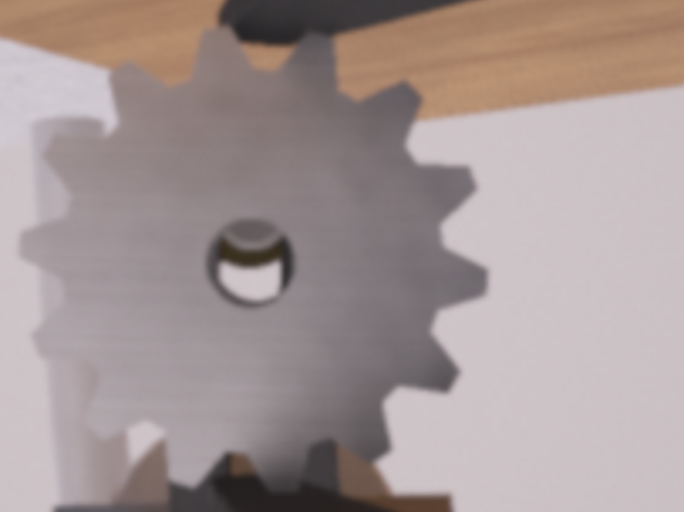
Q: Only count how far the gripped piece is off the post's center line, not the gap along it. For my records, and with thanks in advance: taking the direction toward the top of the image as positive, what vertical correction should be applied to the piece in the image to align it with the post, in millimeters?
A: +5.6 mm

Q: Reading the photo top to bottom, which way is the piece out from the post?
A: Toward the bottom

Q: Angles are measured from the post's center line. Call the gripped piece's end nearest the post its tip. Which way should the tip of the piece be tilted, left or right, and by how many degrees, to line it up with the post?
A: Left, 5.0 degrees
